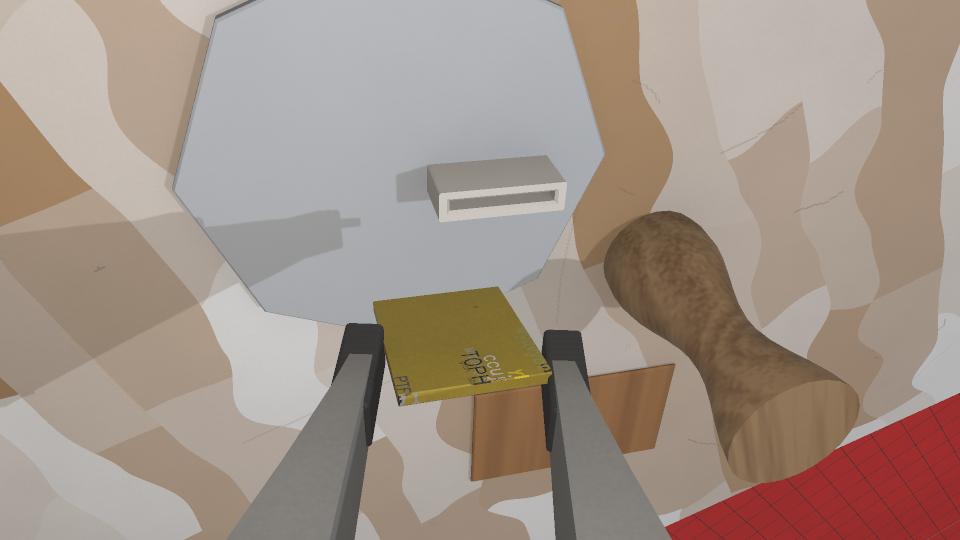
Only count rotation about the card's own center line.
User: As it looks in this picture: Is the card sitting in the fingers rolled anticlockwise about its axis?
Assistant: Yes
